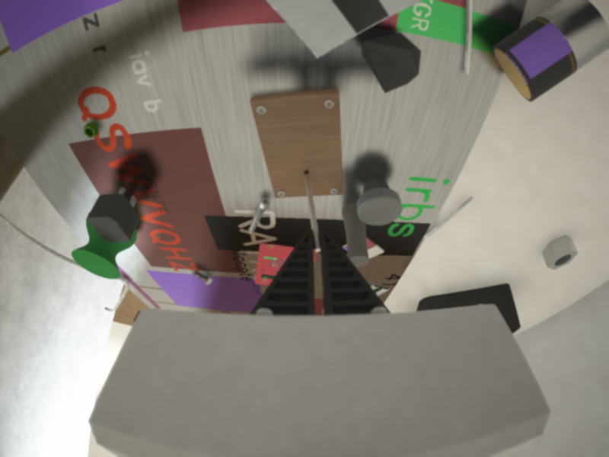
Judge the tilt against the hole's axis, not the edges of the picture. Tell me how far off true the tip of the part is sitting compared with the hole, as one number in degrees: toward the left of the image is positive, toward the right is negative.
6°
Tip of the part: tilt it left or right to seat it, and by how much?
Right by 6°
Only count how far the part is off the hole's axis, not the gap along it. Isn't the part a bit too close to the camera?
No
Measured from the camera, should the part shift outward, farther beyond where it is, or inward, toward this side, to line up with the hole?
Inward
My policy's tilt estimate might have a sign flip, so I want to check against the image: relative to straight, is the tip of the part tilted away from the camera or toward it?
The tip is tilted away from the camera.
